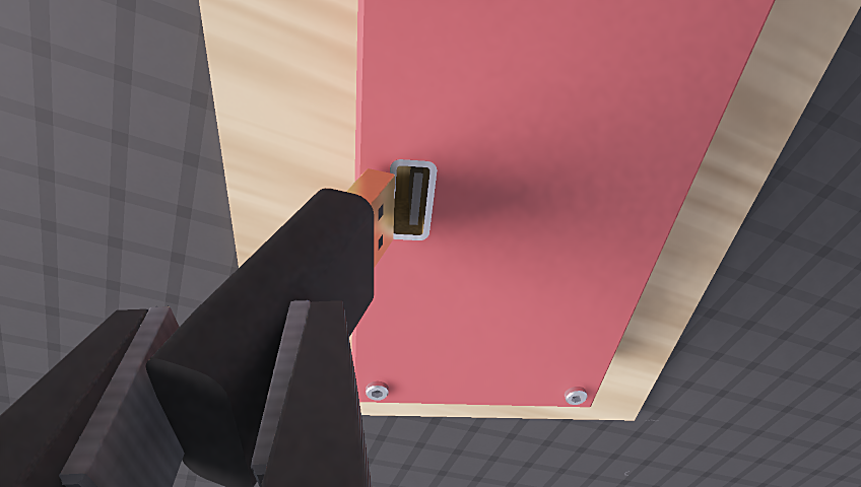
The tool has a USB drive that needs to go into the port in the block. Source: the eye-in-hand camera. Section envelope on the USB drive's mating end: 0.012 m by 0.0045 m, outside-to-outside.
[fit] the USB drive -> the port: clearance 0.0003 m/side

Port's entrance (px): (410, 202)
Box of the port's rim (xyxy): [392, 165, 430, 235]
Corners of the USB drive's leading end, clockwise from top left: (367, 167), (395, 173), (393, 240), (367, 233)
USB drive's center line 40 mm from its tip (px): (216, 414)
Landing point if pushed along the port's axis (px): (381, 198)
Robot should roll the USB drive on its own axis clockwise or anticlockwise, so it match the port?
clockwise
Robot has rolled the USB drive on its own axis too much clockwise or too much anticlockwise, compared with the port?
anticlockwise
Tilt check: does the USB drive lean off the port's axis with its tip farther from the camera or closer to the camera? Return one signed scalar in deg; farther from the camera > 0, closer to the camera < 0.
0
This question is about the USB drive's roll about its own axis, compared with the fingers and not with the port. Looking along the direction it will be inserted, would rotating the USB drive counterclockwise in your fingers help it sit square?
Yes
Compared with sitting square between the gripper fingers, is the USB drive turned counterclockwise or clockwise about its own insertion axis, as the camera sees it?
Clockwise
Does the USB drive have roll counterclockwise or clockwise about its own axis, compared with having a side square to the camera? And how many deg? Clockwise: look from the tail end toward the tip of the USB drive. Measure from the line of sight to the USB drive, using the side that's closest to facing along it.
Counterclockwise, 31 degrees
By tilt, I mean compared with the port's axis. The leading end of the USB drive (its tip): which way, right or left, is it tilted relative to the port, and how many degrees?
Right, 20°
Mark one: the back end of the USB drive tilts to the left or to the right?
left
